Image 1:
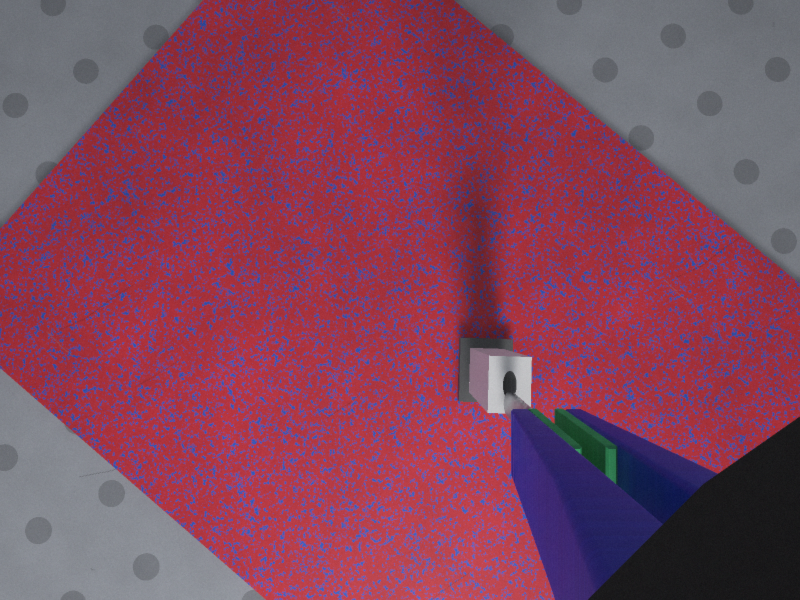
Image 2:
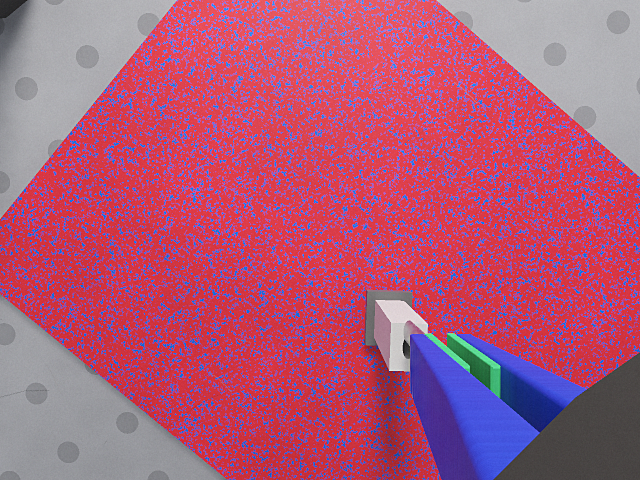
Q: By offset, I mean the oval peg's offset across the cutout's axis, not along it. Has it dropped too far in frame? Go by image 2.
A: No
